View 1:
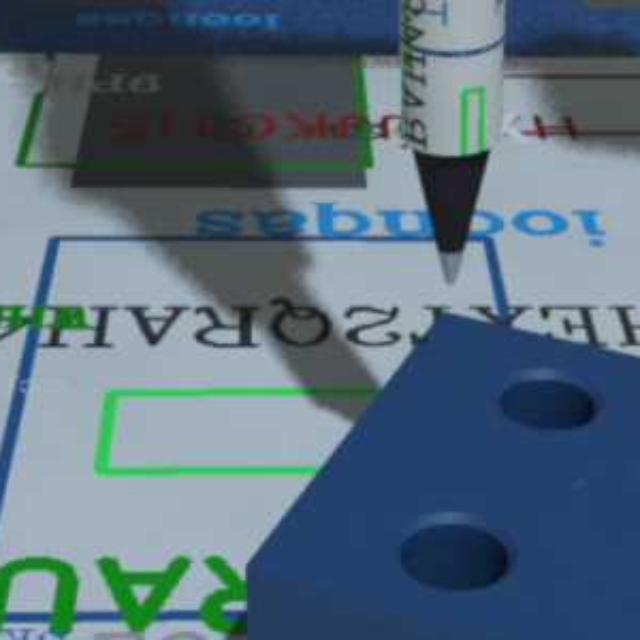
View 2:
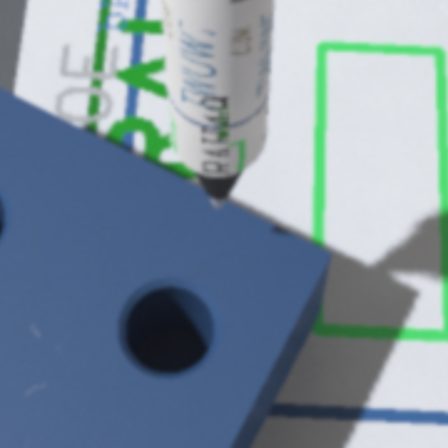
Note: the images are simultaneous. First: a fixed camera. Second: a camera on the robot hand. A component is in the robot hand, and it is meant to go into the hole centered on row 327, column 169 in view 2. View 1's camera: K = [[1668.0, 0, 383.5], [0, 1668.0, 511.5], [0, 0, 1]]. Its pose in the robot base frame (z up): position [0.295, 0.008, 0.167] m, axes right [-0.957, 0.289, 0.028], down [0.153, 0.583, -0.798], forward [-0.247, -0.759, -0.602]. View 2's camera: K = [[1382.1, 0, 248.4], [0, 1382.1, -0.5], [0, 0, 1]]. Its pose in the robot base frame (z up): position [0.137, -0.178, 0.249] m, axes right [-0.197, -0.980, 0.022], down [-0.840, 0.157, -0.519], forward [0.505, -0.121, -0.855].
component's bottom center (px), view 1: [450, 282]
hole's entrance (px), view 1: [548, 398]
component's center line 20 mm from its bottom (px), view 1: [451, 156]
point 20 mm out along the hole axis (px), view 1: [560, 281]
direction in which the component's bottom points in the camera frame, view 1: [0.02, 0.79, 0.61]
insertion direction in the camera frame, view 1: [-0.03, 0.80, 0.60]
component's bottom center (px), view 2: [218, 204]
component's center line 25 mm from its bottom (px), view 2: [218, 127]
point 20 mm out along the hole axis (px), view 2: [166, 284]
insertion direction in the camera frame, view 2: [-0.02, 0.52, 0.85]
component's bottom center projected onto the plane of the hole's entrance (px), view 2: [218, 241]
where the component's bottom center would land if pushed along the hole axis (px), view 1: [445, 373]
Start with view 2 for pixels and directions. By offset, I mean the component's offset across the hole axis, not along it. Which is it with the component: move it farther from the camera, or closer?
Move it closer to the camera, 14.2 mm.
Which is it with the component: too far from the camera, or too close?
Too far from the camera, 14.2 mm.
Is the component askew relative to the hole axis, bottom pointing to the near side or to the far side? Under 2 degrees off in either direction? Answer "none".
near side
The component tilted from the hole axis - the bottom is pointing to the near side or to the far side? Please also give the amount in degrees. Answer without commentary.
3 degrees to the near side
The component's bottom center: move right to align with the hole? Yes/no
no
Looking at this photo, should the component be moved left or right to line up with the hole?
It should be moved left.
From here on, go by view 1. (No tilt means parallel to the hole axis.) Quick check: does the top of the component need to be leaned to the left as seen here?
No.
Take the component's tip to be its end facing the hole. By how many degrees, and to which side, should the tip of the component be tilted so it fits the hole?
3° to the left
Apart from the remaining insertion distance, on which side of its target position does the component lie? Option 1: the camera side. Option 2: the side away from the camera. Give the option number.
2
